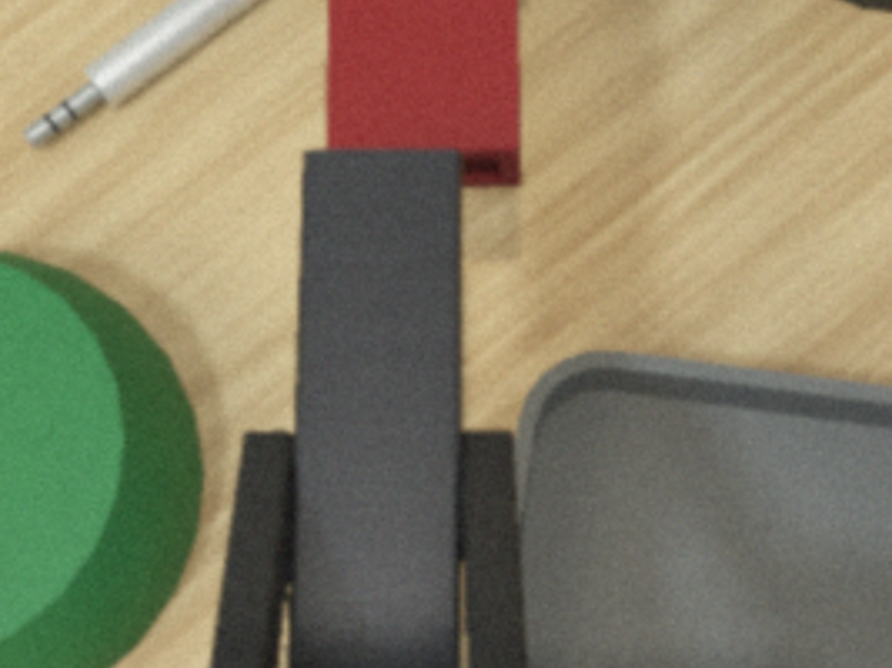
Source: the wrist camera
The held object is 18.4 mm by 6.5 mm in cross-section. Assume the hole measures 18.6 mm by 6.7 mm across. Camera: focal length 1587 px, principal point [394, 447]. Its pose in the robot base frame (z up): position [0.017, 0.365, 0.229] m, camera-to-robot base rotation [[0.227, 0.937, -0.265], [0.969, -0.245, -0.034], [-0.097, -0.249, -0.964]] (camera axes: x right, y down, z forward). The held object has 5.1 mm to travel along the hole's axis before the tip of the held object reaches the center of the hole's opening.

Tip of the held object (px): [382, 162]
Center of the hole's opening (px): [425, 171]
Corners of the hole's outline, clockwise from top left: [348, 163], [499, 157], [501, 180], [355, 185]
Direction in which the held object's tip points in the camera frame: [0.01, -0.96, 0.29]
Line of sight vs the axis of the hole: 65.7 deg
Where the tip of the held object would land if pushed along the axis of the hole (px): [383, 122]
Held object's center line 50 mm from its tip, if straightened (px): [379, 589]
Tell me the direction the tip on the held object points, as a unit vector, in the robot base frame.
[-0.97, 0.24, -0.04]
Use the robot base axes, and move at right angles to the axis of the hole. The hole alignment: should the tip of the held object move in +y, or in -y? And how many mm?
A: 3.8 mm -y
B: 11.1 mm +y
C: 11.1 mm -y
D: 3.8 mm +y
D
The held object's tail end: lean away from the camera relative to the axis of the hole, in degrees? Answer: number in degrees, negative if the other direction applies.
-2.5
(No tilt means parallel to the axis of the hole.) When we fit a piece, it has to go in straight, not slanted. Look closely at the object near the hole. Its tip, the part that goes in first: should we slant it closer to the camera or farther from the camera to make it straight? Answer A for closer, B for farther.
A
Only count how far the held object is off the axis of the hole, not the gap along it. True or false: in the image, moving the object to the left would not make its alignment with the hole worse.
False
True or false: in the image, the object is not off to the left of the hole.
False
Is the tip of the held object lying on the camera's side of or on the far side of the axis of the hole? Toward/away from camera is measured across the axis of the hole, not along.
Camera's side
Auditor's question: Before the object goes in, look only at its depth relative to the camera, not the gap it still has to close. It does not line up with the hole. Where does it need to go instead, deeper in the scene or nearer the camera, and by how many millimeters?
Deeper in the scene, 13.8 mm
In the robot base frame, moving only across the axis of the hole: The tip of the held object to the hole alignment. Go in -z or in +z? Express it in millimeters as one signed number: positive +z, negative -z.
-14.2
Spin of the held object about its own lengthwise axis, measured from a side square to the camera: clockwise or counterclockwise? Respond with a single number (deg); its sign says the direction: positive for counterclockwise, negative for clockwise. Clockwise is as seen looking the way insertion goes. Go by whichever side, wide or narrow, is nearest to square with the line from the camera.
2.5
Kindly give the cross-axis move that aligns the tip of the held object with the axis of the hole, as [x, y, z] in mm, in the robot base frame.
[0.9, 3.8, -14.2]
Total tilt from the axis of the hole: 2.5 deg
